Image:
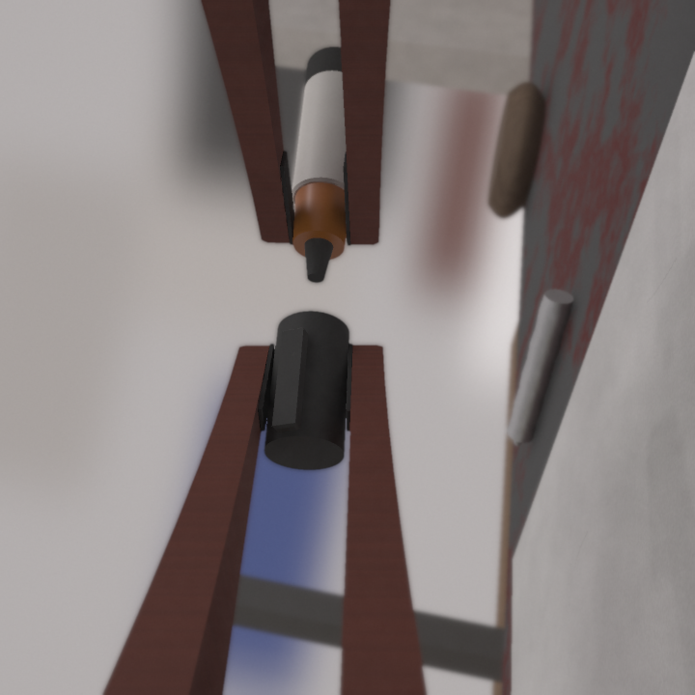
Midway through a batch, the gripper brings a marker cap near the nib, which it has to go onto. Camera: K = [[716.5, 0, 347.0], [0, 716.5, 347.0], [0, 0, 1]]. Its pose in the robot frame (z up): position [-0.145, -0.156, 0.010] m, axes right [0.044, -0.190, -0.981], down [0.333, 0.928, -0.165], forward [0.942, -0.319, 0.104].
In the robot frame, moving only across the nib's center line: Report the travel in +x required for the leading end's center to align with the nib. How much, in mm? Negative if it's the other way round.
-4
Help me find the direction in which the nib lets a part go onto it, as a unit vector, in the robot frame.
[0.13, -0.98, 0.13]
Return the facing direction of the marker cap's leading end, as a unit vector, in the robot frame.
[0.24, -0.96, 0.16]
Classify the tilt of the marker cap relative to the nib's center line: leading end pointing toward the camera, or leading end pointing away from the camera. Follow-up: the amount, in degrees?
away, 6.4°
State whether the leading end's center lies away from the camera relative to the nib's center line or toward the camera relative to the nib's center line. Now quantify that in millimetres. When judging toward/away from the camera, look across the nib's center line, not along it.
away, 4 mm
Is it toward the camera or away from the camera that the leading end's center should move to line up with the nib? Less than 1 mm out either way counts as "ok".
toward
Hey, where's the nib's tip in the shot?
(315, 278)
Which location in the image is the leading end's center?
(313, 331)
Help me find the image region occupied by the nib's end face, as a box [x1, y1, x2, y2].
[306, 273, 324, 283]
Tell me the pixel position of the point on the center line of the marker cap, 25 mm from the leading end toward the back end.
(305, 433)
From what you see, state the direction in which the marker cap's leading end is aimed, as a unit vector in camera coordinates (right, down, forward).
[0.04, -0.84, 0.55]
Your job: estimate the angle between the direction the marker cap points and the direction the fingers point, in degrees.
20.3°
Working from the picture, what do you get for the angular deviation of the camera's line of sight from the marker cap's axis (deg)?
55.6°
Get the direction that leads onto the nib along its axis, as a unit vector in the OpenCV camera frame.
[0.06, -0.89, 0.45]
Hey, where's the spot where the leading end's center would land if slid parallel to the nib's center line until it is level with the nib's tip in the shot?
(317, 287)
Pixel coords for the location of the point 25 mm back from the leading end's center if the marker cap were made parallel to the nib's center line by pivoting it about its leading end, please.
(303, 438)
